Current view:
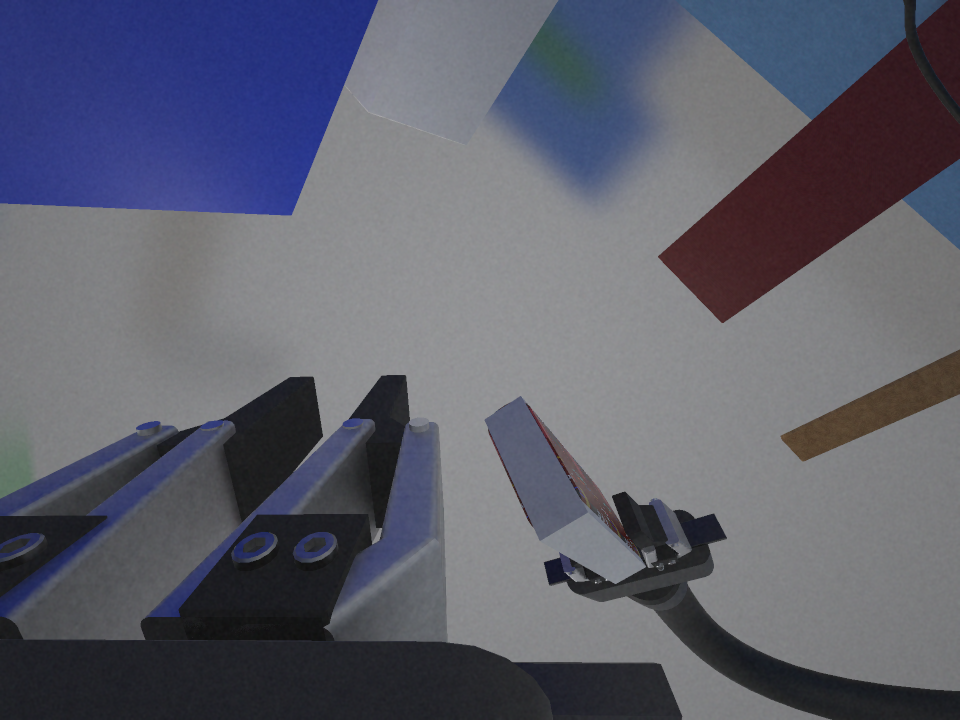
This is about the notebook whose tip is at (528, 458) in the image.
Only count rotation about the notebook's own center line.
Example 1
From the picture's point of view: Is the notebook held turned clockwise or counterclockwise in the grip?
Counterclockwise
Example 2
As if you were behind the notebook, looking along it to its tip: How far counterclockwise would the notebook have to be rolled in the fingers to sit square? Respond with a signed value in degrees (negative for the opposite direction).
13
